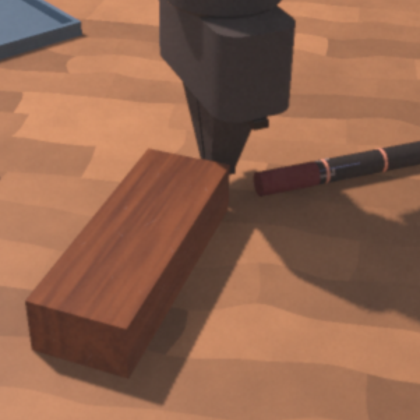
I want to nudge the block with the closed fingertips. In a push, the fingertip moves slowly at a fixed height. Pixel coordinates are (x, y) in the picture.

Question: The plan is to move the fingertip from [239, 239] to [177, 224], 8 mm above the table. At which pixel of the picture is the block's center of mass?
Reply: [139, 249]

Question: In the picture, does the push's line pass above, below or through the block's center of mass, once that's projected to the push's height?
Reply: Above it

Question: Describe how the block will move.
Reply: It slides, and turns counterclockwise by about 25° (seen from above).
